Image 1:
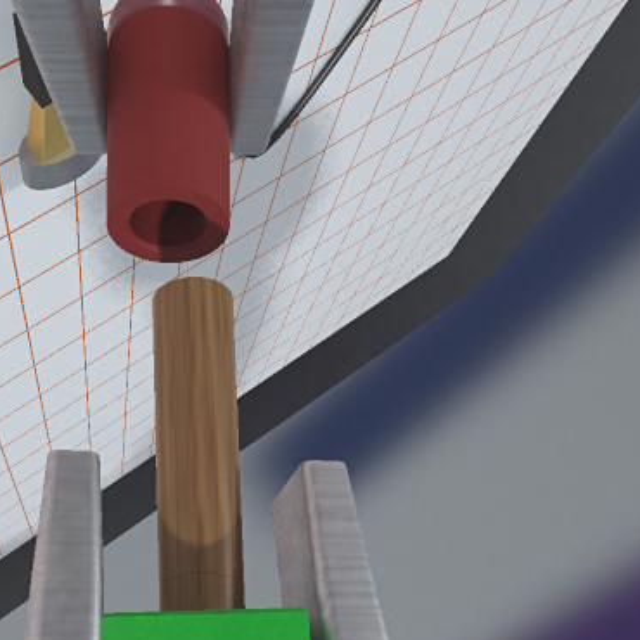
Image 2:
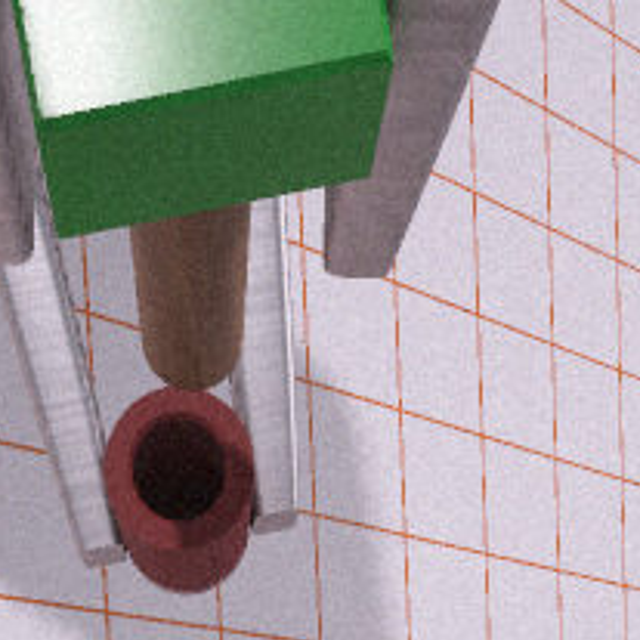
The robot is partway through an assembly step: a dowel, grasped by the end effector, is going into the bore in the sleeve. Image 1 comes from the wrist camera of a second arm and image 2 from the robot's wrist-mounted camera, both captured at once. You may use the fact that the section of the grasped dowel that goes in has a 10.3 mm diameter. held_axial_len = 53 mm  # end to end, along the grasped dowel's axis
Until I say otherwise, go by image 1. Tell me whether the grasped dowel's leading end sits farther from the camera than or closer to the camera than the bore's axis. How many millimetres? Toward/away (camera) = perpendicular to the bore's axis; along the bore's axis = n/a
closer, 7.9 mm
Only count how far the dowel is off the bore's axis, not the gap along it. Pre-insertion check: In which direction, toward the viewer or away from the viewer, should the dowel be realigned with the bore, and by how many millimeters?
Away from the viewer, 7.9 mm
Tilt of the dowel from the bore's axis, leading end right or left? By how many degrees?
left, 2°
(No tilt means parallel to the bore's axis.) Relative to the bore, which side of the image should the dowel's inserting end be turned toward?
Right
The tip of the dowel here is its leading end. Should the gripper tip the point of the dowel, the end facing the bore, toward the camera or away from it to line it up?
Toward the camera
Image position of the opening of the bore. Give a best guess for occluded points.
x=168, y=228
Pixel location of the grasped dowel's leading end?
x=192, y=302
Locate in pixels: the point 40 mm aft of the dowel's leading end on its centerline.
x=202, y=613
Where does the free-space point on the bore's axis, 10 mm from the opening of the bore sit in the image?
x=168, y=298
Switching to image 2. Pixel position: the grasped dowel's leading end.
x=192, y=337
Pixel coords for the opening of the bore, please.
x=179, y=469
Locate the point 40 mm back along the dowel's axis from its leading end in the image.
x=185, y=52
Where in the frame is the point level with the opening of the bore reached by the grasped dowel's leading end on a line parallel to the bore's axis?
x=195, y=388
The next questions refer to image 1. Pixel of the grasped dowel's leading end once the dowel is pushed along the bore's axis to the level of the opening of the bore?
x=192, y=190
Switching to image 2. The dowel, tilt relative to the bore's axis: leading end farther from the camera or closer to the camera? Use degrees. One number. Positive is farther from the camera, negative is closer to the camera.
-5
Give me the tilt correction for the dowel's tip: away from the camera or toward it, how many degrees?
Away from the camera, 5°
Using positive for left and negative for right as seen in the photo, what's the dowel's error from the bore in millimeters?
-2.7 mm
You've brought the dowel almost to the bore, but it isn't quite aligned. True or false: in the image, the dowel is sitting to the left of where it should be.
False
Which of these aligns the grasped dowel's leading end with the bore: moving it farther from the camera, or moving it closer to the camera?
closer
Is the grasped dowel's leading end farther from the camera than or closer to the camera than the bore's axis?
farther
